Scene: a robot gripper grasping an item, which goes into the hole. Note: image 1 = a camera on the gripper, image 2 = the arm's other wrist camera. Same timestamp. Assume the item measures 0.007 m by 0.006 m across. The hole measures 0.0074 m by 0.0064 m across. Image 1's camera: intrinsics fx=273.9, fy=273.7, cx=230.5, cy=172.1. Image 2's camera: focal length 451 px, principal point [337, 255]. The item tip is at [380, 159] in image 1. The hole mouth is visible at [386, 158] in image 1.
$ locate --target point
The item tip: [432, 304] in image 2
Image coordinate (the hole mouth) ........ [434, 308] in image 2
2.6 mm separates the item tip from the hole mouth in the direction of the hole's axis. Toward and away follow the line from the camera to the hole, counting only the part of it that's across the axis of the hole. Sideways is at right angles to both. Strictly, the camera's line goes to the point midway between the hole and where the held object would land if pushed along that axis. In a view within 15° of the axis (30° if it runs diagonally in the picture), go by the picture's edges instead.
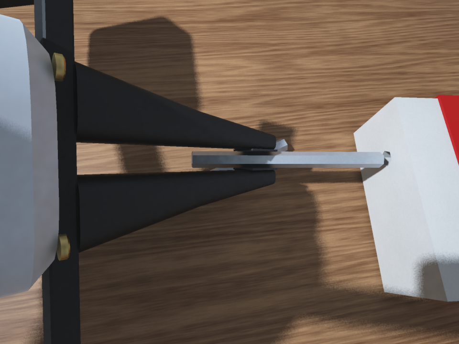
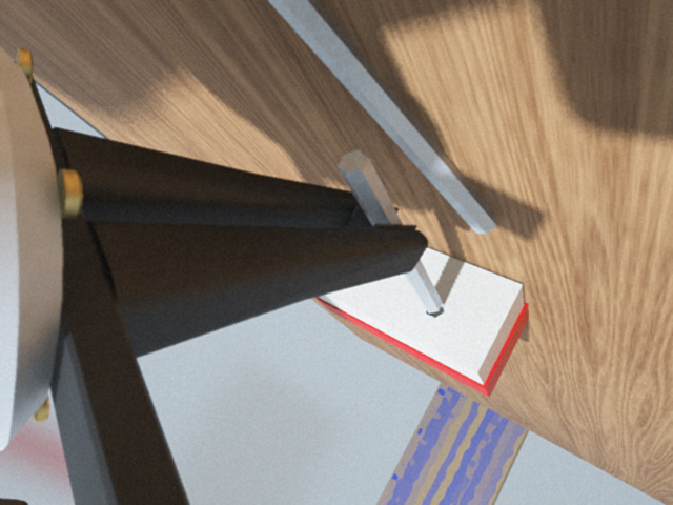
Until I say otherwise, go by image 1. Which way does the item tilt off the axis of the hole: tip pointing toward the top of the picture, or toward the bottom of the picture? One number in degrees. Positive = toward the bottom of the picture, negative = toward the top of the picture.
-0.2
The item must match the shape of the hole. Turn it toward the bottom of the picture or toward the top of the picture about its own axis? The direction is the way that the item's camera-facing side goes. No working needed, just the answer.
Up
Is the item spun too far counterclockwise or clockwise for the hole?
Clockwise
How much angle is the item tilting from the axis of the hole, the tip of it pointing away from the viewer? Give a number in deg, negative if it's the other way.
-0.1
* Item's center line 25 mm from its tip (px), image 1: [326, 159]
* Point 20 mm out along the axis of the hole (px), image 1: [343, 158]
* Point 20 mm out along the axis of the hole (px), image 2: [423, 287]
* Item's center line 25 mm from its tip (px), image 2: [416, 276]
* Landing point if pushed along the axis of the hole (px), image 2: [434, 307]
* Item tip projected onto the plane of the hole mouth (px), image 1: [385, 159]
